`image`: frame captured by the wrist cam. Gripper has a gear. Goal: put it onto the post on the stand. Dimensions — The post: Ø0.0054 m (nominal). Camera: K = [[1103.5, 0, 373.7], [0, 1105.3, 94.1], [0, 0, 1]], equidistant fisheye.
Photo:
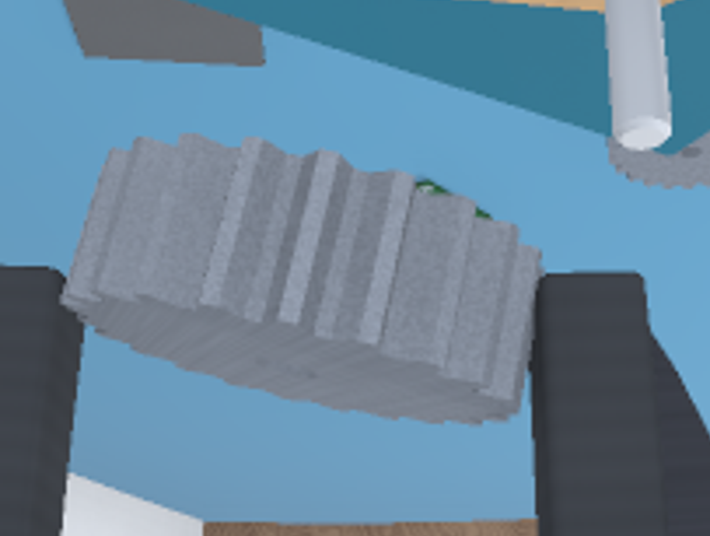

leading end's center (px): [320, 229]
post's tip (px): [643, 139]
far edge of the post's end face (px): [640, 149]
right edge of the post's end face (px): [664, 139]
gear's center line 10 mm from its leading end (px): [295, 330]
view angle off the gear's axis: 74°
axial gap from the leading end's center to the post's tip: 5 mm
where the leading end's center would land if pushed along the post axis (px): [324, 180]
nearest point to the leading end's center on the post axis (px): [646, 192]
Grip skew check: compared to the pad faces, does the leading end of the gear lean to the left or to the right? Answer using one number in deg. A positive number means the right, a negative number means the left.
+12
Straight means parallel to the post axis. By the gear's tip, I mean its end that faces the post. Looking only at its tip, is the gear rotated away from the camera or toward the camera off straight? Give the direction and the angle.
Toward the camera, 6°
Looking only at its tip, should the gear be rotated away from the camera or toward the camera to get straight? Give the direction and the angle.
Away from the camera, 6°
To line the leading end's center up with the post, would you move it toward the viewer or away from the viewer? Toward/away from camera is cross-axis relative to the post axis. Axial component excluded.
toward
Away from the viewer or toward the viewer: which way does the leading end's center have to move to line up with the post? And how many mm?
toward, 9 mm
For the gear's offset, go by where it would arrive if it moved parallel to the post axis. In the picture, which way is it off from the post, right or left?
left
